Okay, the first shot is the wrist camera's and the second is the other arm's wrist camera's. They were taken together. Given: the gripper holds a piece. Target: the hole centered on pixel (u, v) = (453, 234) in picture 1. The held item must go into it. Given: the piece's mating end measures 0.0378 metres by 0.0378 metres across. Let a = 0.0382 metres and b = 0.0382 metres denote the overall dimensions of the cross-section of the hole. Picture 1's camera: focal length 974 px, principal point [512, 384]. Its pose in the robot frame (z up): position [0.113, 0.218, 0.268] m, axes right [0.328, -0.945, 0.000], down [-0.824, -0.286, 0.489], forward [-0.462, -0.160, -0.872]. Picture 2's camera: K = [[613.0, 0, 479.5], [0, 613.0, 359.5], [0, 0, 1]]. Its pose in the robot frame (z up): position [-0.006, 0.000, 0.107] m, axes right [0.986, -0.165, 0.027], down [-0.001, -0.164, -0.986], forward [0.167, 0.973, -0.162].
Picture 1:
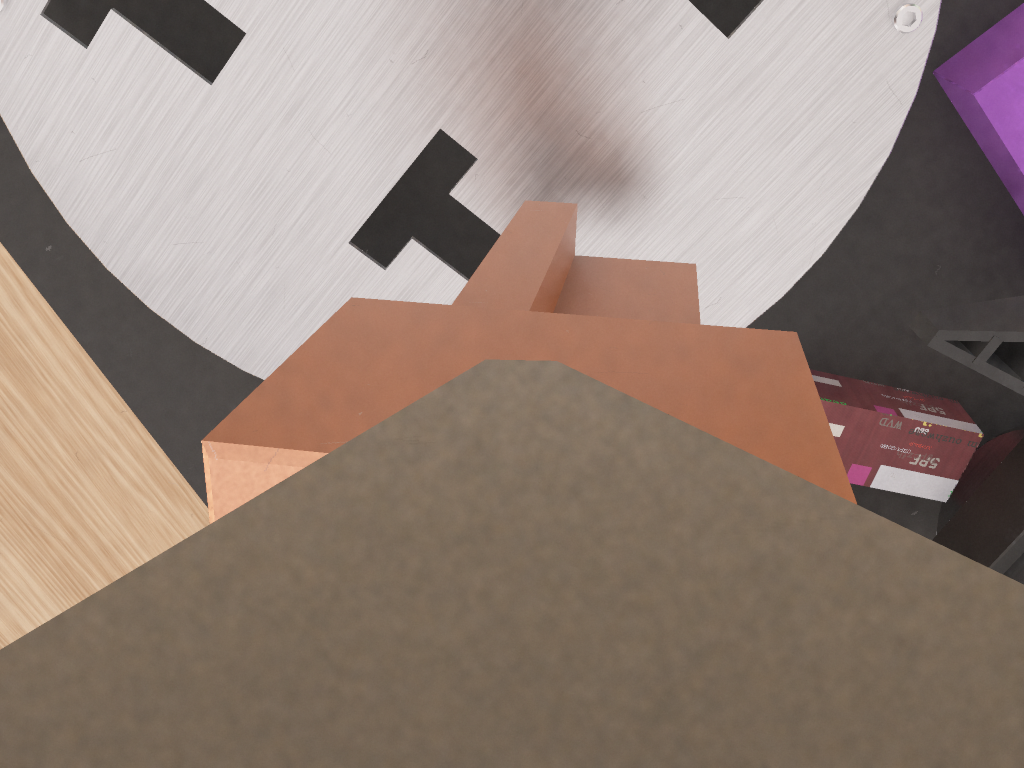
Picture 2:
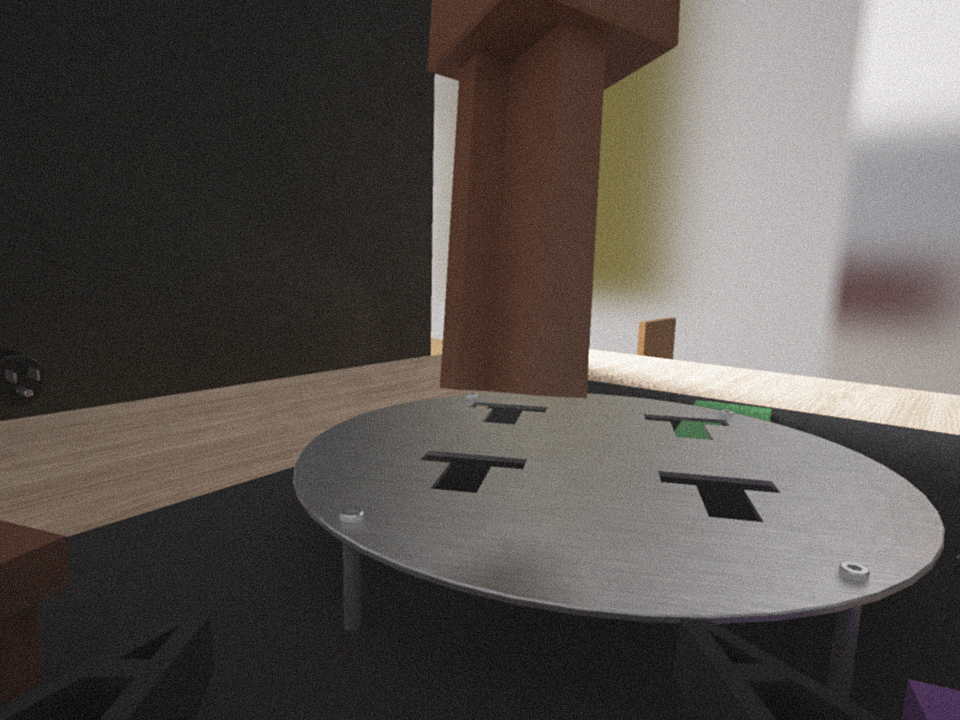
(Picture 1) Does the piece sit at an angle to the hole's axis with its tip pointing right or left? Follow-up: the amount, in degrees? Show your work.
Tip at [606, 290]
30 mm back along its center line: [596, 334]
If it were straight, that would be at [619, 352]
The difference has a component of 23.0 px left
At about 5.14 px/mm, that's 23.0 / 5.14 = 4.5 mm
Its back end leans asin(4.5 / 30) = 9° that way, so its tip points right
Answer: right, 9°
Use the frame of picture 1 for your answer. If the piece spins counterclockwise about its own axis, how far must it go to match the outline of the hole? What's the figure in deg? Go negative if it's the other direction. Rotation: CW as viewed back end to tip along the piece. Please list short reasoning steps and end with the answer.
Across its tip, its midline runs from [522, 284] to [692, 296]
Matched to the hole, that would run from [542, 233] to [668, 345]
So it's rolled about 39° counterclockwise
Answer: -39
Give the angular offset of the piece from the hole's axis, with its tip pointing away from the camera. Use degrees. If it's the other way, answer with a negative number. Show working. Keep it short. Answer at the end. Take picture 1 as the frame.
Tip at [606, 290]
30 mm back along its center line: [596, 334]
If it were straight, that would be at [619, 352]
The difference has a component of 17.6 px closer to the camera
At about 4.58 px/mm, that's 17.6 / 4.58 = 3.8 mm
Its back end leans asin(3.8 / 30) = 7° that way, so its tip points farther from the camera
Answer: +7
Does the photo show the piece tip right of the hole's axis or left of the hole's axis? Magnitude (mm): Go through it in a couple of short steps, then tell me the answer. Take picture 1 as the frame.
Tip at [606, 290], hole at [453, 234]
Gap along the axis ≈ 35.2 mm
Pushed straight in, it lands at [594, 234]
Its miss has a component of 141.4 px right
Scale that way ≈ 3.94 px/mm
Offset = 141.4 / 3.94 = 35.9 mm
Answer: right, 35.9 mm
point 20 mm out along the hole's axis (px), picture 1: [448, 264]
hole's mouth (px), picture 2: [466, 471]
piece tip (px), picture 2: [525, 393]
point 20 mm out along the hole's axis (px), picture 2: [467, 415]
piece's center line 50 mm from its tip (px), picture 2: [535, 223]
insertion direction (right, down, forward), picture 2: [-0.03, 0.99, 0.16]
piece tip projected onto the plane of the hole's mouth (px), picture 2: [521, 508]
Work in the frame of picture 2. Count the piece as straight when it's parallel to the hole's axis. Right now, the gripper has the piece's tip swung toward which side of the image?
Left
